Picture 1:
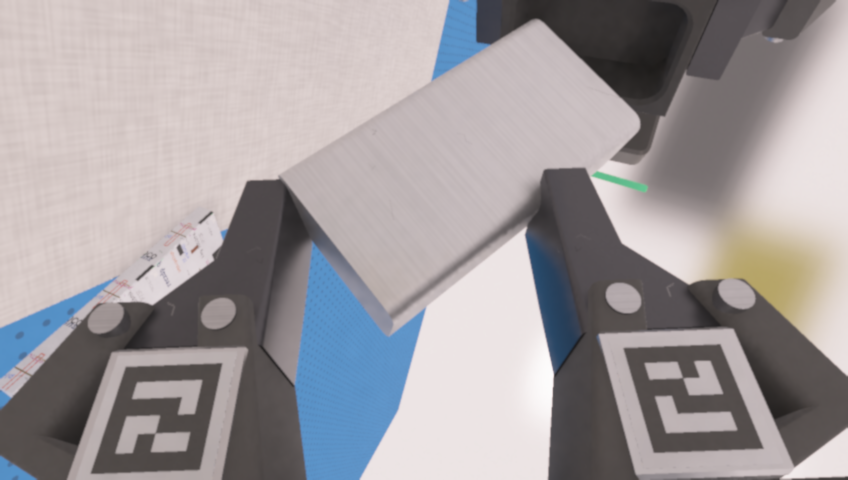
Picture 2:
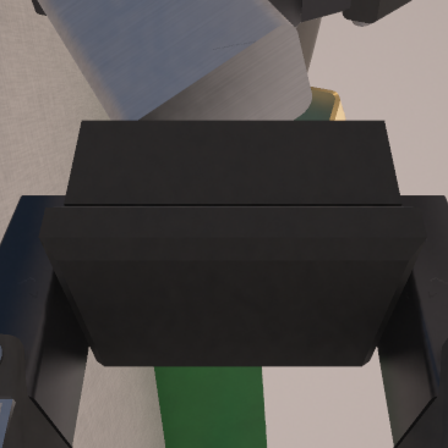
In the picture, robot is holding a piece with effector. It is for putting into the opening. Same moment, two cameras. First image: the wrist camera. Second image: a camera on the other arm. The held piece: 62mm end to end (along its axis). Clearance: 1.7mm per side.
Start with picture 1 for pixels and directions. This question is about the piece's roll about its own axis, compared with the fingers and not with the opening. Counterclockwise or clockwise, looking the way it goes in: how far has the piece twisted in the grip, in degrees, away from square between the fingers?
clockwise, 12 degrees
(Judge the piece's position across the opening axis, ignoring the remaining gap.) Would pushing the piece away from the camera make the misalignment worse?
Yes
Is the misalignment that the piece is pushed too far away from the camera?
Yes
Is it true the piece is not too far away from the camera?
No
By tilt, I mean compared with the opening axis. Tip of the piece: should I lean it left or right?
Left.
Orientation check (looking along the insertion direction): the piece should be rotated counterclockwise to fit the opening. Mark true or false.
True
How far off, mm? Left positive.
1.1 mm
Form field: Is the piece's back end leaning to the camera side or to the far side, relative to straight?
The back end leans 3° to the far side.
